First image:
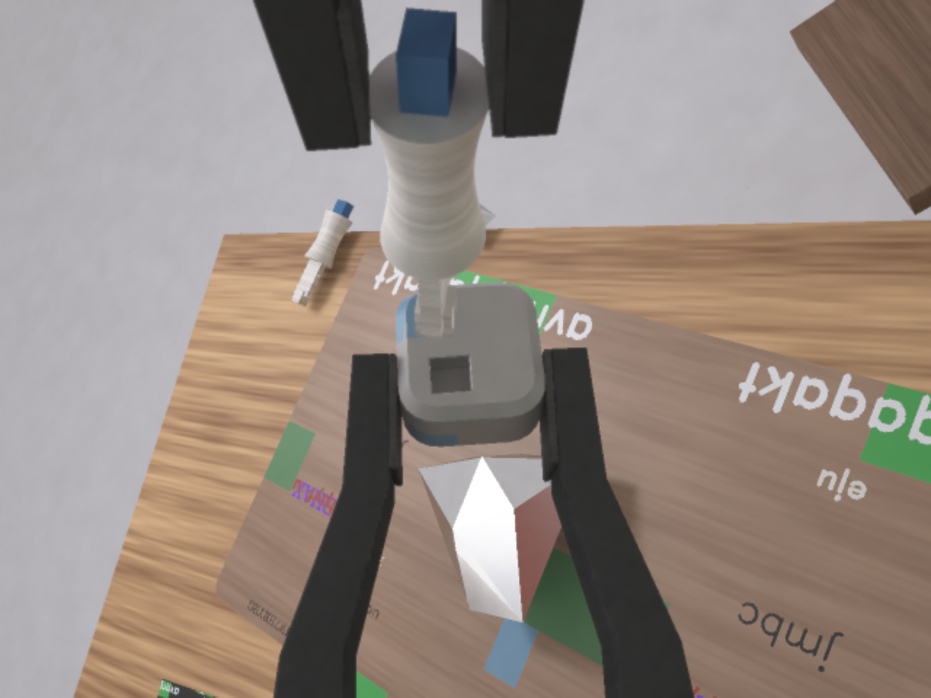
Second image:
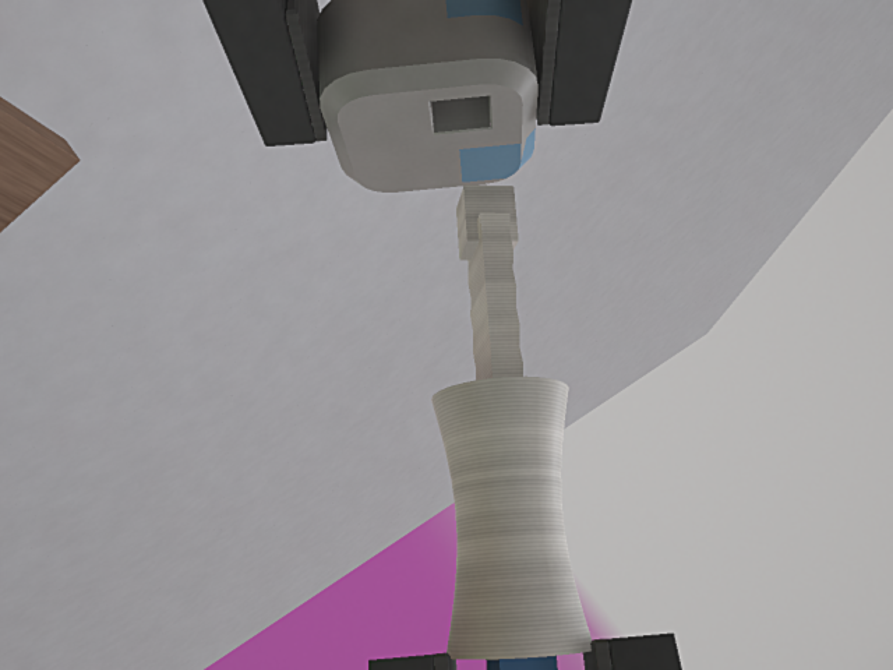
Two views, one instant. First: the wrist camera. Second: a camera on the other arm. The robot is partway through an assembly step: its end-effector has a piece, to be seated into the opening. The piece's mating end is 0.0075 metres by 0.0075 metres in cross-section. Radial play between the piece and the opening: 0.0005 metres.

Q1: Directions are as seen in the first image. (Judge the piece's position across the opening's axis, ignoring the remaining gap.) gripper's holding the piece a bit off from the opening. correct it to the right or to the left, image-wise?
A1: to the right
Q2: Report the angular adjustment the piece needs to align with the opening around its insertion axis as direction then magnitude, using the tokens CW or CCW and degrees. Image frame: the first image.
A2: CCW 11
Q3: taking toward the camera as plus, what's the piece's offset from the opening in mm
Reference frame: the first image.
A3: -7 mm
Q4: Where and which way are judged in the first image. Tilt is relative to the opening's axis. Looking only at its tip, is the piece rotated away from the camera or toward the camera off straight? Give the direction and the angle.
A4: Toward the camera, 2°
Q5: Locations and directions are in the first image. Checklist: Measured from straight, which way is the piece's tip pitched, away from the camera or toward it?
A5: The tip is pitched 2° toward the camera.
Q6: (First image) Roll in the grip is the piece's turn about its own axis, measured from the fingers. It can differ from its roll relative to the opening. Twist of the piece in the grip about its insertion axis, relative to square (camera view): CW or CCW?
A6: CW
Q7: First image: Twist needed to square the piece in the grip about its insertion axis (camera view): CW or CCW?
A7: CCW
